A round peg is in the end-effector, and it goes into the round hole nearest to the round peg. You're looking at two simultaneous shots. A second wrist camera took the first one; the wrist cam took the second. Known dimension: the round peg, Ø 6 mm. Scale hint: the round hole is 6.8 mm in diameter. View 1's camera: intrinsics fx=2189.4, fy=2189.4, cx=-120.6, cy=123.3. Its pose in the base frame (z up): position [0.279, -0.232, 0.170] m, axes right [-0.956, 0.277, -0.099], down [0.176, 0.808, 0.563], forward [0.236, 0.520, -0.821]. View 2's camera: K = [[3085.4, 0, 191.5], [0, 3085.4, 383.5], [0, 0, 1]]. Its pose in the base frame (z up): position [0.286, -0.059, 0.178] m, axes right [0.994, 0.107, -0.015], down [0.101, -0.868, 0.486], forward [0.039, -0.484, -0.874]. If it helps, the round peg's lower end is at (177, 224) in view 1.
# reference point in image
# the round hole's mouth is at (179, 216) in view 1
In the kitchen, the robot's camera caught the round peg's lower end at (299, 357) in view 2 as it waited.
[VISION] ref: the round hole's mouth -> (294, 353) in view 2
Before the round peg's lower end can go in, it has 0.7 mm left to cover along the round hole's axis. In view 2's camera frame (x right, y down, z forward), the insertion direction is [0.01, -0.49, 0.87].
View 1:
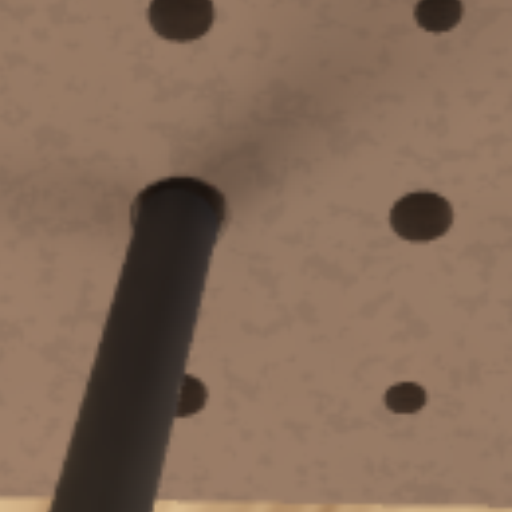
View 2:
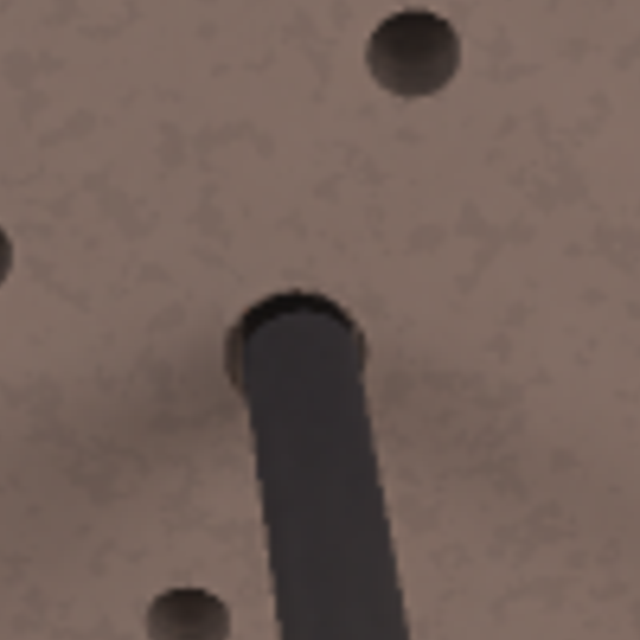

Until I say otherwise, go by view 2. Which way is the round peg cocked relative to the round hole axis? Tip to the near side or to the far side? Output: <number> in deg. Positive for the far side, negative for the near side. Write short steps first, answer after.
If it were straight, the round peg would be seen about 29° from end-on
It's seen about 39° from end-on
Its back end leans 39 - 29 = 10° to the far side, so its tip points to the near side
So: -10
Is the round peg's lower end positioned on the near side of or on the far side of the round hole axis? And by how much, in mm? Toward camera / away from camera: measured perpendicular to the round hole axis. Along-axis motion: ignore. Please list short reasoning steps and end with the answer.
View 2: tip at (299, 357), round hole at (294, 353)
View 1: tip at (177, 224), round hole at (179, 216)
Let g be the gap along the axis, d the offset away from view 2's camera, and s the offset to the right in view 2
s ≈ 0.2 mm
In view 2 it looks 0.2 mm out along the axis: 0.48 g + 0.88 d = 0.2
In view 1 it looks 0.6 mm out along the axis: 0.6 g - 0.76 d + 0.27 s = 0.6
Solving: g = 0.7 mm, d = -0.2 mm
So: 0.2 mm to the near side
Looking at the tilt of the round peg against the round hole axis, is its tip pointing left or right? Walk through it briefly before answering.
Tip at (299, 357)
20 mm back along its center line: (342, 625)
If it were straight, that would be at (306, 565)
The difference has a component of 34.2 px right
At about 21.6 px/mm, that's 34.2 / 21.6 = 1.6 mm
Its back end leans asin(1.6 / 20) = 5° that way, so its tip points left
So: left
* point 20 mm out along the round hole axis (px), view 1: (183, 393)
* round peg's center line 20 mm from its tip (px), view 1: (139, 367)
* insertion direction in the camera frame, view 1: [0.10, -0.56, 0.82]
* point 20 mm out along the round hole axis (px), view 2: (301, 559)
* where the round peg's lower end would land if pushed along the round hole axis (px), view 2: (299, 350)
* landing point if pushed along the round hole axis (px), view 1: (177, 218)
